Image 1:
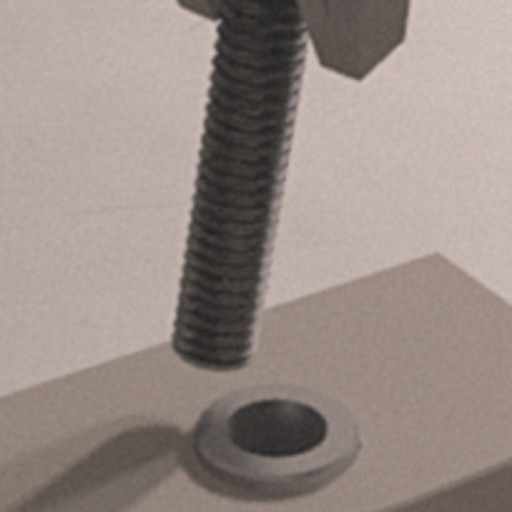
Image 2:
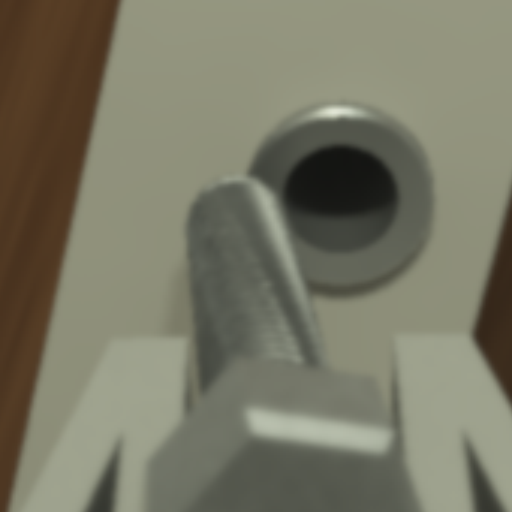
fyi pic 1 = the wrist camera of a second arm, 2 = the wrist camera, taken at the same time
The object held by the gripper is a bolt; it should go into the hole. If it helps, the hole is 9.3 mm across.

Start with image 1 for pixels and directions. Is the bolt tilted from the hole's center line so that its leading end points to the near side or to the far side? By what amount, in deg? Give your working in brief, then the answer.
If it were straight, the bolt would be seen about 57° from end-on
It's seen about 59° from end-on
Its tail end leans 59 - 57 = 2° to the far side, so its leading end points to the near side
Final answer: 2° to the near side
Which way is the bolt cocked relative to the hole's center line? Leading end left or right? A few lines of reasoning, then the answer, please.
Leading end at (213, 350)
30 mm back along its center line: (261, 45)
If it were straight, that would be at (208, 46)
The difference has a component of 52.6 px right
At about 12.16 px/mm, that's 52.6 / 12.16 = 4.3 mm
Its tail end leans asin(4.3 / 30) = 8° that way, so its leading end points left
Final answer: left
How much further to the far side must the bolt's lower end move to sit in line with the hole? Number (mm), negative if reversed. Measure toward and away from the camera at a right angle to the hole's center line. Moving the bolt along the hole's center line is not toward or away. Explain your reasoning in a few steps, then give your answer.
Image 1: leading end at (213, 350), hole at (276, 427)
Image 2: leading end at (236, 223), hole at (340, 199)
Let g be the gap along the axis, d the offset away from image 1's camera, and s the offset to the right in image 1
s ≈ -5.8 mm
In image 1 it looks 7.0 mm out along the axis: 0.81 g + 0.58 d + 0.01 s = 7.0
In image 2 it looks 1.2 mm out along the axis: 0.41 g - 0.7 d - 0.59 s = 1.2
Solving: g = 4.5 mm, d = 5.8 mm
Final answer: -5.8
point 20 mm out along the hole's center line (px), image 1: (278, 235)
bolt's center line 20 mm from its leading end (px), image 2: (254, 320)
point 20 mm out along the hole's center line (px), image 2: (351, 322)
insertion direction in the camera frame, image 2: [0.01, -0.20, 0.98]
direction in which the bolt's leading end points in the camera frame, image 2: [-0.07, -0.08, 0.99]
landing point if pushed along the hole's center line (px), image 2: (237, 199)
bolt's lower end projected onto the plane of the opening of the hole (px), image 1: (213, 391)
